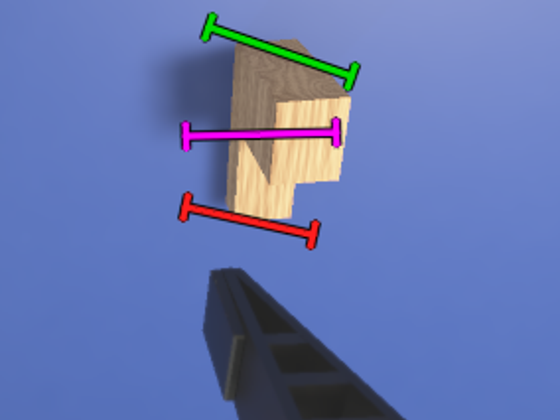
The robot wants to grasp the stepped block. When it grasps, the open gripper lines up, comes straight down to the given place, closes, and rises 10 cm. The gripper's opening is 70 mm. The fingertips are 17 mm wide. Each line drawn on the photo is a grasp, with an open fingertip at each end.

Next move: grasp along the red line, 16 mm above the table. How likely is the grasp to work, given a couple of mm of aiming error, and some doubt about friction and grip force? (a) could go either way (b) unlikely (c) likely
b
